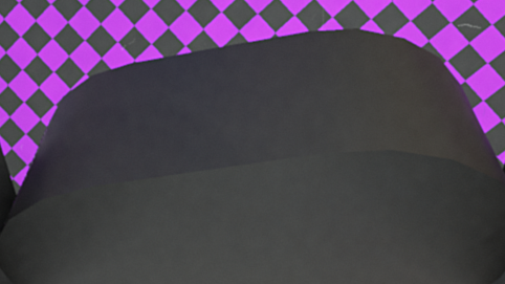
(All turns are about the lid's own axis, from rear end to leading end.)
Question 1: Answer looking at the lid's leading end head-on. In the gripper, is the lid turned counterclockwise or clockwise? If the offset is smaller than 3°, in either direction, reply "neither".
Clockwise
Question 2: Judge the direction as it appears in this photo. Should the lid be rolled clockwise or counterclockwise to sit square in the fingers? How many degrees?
Clockwise, 13°
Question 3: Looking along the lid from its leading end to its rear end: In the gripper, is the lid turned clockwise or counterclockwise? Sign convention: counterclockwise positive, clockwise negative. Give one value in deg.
-13
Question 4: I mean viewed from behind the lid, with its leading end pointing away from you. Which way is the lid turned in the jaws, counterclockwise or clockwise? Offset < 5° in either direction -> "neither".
Counterclockwise
